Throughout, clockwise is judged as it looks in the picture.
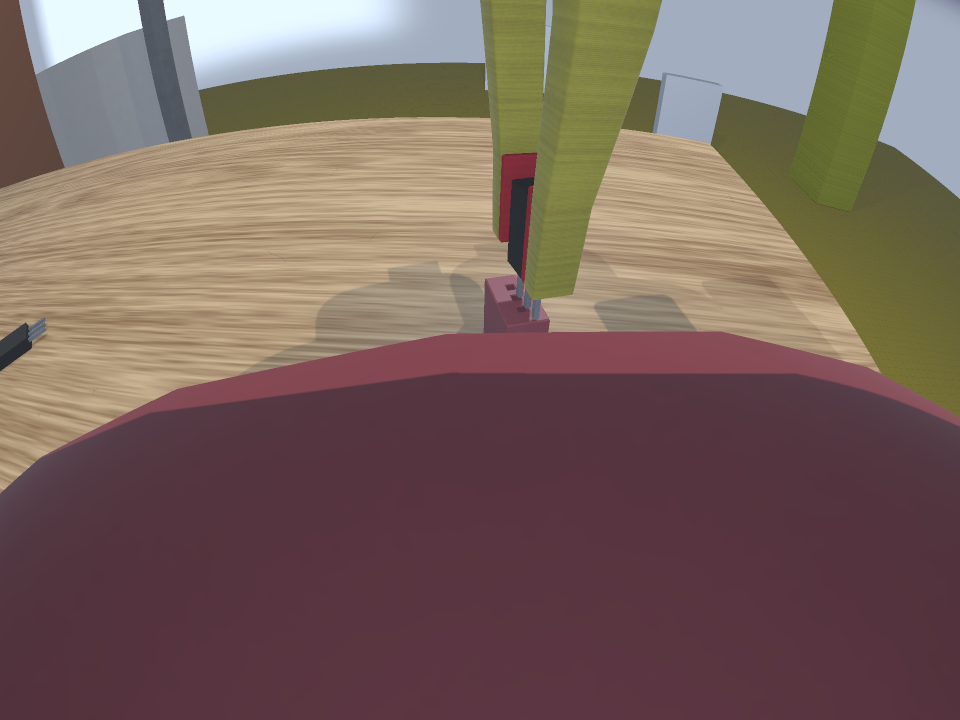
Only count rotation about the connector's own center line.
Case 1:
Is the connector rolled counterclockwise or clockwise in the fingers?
Counterclockwise
